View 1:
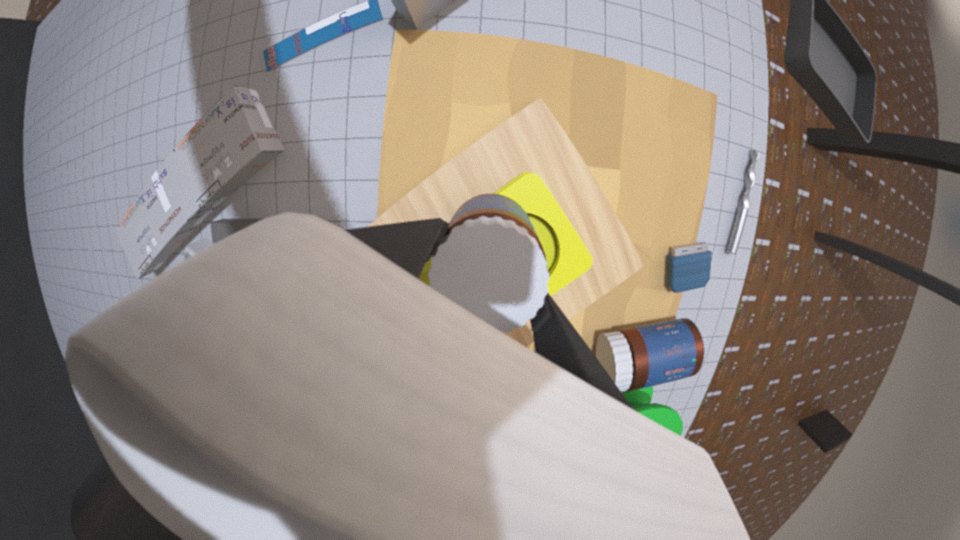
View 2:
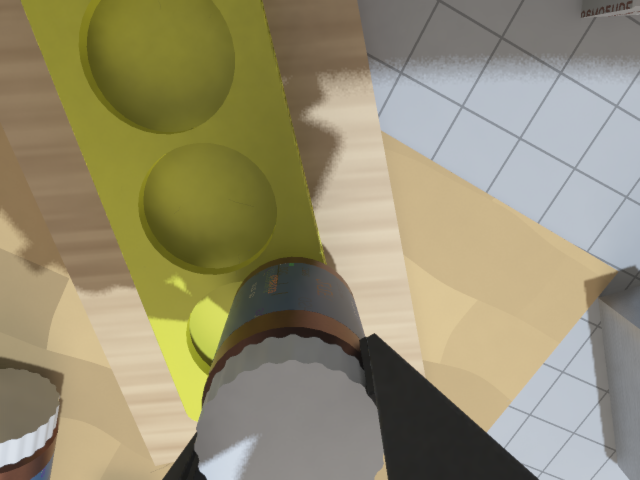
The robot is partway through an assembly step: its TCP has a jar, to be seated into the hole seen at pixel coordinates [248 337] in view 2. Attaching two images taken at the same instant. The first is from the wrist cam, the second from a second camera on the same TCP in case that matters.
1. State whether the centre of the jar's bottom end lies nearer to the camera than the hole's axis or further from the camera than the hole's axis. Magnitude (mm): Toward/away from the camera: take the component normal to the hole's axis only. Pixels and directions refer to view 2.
nearer, 13.4 mm
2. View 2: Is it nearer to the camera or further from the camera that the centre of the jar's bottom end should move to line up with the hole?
further
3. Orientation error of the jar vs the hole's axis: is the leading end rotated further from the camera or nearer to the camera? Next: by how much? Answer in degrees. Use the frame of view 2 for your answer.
further, 4 deg
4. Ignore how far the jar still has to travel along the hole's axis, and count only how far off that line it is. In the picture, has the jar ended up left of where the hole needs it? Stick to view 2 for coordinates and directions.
No
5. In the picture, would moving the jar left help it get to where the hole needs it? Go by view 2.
Yes
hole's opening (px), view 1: (520, 252)
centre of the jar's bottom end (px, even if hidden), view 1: (490, 233)
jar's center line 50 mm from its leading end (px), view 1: (489, 262)
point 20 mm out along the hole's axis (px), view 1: (525, 262)
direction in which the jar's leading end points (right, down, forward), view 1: [0.04, -0.34, 0.94]
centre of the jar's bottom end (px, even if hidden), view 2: (294, 314)
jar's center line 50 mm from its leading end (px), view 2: (293, 389)
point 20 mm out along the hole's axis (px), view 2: (243, 368)
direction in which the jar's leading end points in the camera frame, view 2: [-0.04, -0.27, 0.96]
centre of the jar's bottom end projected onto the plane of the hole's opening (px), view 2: (294, 310)
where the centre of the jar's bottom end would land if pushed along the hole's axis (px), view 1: (490, 232)
